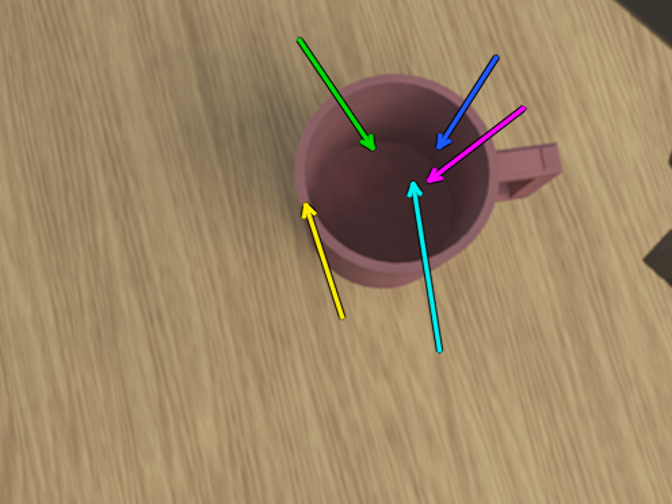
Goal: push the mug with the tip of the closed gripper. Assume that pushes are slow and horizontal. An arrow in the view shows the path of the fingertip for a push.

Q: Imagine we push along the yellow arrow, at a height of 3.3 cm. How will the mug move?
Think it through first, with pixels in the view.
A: The push goes from (342, 317) to (305, 204).
In the view, it goes mostly up.
The center of mass is at (401, 194).
The push's line passes left of the center of mass.
Pushing up, left of the center of mass, turns it clockwise.
Answer: It slides, and turns clockwise by about 40° (seen from above).
